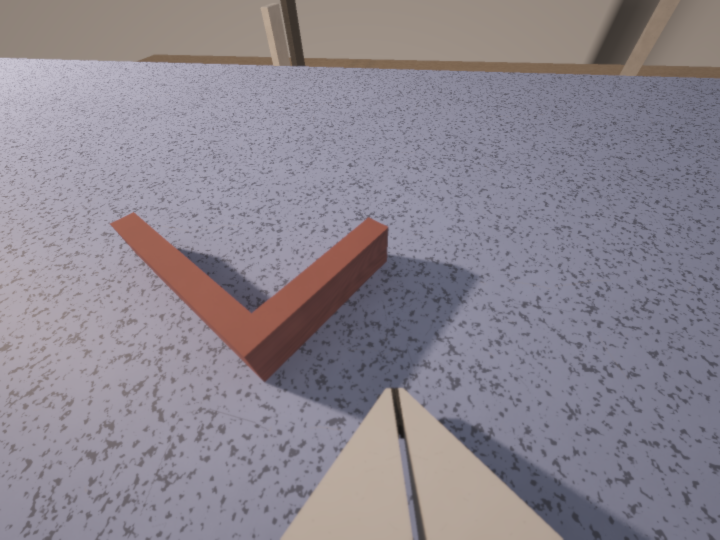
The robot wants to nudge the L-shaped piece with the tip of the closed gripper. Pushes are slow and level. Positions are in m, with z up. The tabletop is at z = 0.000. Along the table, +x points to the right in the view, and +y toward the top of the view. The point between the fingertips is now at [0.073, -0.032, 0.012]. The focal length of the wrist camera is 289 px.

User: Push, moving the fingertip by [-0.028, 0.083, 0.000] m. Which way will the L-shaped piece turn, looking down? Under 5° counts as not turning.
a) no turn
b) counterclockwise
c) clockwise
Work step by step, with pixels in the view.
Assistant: The push goes from [394, 393] to [340, 260].
In the view, it goes mostly up.
The center of mass is at [243, 284].
The push's line passes right of the center of mass.
Pushing up, right of the center of mass, turns it counterclockwise.
Answer: b
